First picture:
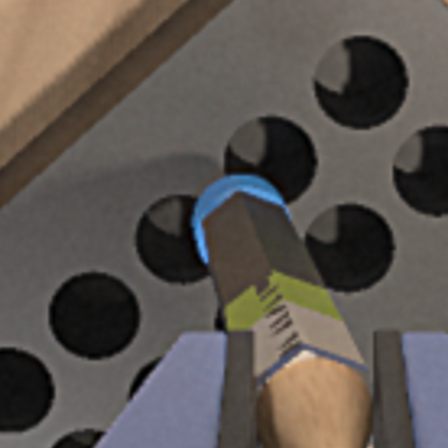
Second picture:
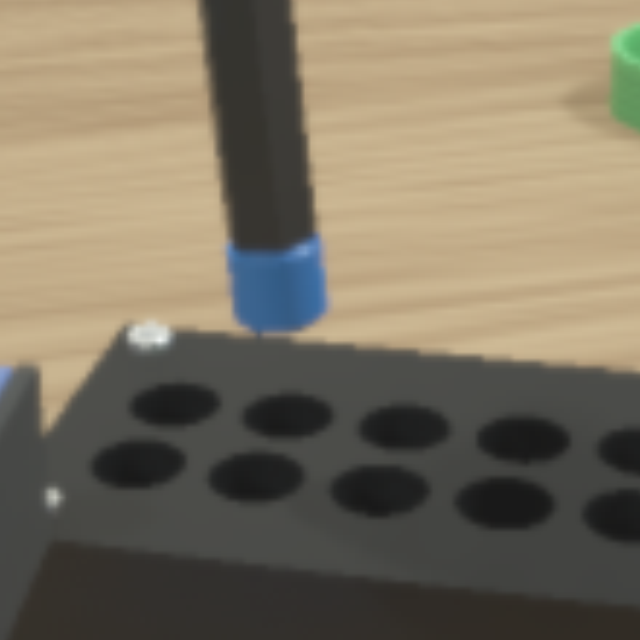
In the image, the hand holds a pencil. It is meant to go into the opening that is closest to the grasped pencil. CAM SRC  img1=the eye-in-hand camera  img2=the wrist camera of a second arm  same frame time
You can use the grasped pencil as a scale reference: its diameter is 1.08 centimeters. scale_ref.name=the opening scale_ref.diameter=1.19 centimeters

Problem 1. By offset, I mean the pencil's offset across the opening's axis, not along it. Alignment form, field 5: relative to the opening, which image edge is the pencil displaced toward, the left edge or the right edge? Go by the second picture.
Right edge

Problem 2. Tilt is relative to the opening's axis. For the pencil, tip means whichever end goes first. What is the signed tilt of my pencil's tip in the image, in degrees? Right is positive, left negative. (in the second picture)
5°

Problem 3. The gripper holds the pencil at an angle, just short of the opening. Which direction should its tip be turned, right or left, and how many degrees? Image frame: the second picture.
Left, 5 degrees

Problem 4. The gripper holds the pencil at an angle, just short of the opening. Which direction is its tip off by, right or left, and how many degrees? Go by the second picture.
Right, 5 degrees

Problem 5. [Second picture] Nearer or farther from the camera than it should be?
nearer

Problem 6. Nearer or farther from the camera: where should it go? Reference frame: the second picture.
farther
